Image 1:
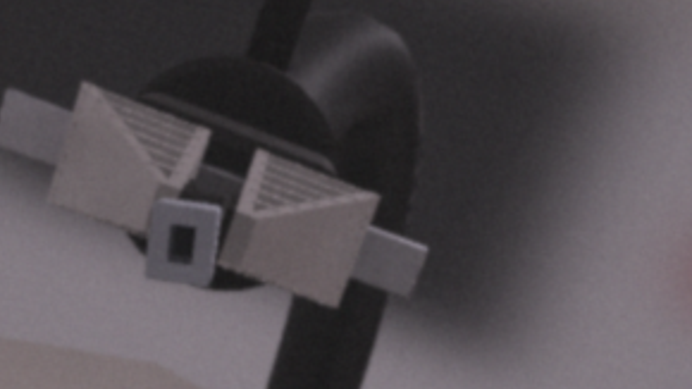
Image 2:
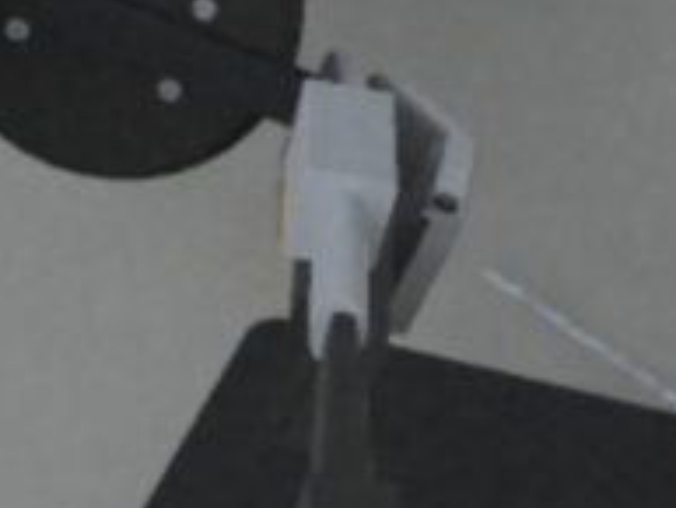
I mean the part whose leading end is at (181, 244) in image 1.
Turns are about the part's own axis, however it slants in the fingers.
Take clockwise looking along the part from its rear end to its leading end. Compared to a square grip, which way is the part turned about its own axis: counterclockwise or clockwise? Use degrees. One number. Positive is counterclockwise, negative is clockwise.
-12
